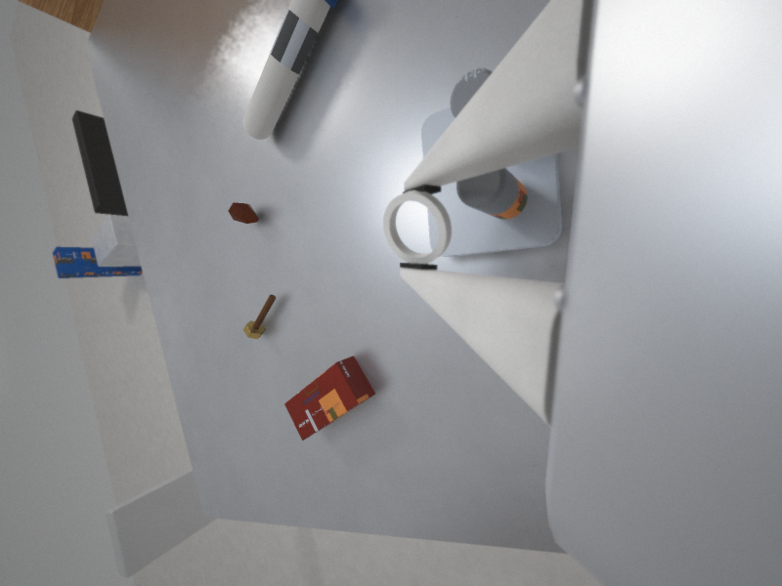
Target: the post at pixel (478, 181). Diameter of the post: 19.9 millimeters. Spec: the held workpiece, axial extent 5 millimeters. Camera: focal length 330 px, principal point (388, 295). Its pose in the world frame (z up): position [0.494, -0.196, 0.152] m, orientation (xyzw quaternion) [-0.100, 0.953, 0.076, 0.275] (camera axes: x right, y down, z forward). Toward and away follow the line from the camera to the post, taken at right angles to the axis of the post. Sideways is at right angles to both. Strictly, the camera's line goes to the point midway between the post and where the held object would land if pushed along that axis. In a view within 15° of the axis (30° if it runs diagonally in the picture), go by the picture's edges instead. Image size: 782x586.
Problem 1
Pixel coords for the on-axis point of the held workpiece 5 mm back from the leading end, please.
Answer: (412, 230)
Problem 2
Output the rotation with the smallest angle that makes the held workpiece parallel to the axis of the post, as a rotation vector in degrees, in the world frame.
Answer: [21, -1, 0]
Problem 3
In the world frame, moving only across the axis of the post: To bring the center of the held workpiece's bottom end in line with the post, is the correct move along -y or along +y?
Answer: -y
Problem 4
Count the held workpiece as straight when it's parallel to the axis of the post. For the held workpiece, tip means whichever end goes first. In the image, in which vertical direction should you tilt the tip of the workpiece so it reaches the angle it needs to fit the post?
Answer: Down
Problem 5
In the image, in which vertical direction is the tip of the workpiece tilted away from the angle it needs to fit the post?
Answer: Up
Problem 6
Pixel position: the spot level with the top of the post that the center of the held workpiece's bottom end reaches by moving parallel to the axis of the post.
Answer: (426, 228)
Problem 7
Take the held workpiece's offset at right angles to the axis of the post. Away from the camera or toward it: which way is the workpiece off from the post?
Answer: away
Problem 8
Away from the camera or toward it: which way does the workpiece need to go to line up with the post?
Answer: toward
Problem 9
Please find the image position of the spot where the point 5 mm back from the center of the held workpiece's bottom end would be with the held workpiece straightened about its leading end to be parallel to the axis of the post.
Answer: (413, 225)
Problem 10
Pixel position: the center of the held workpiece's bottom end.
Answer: (419, 226)
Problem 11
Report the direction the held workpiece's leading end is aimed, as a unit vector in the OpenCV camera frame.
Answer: [0.57, -0.42, 0.70]
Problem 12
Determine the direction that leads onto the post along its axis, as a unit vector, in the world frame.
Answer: [0.00, 0.00, -1.00]
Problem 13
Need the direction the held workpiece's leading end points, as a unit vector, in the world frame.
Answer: [-0.02, -0.36, -0.93]
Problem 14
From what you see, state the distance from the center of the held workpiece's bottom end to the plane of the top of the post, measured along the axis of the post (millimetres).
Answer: 6.9 mm
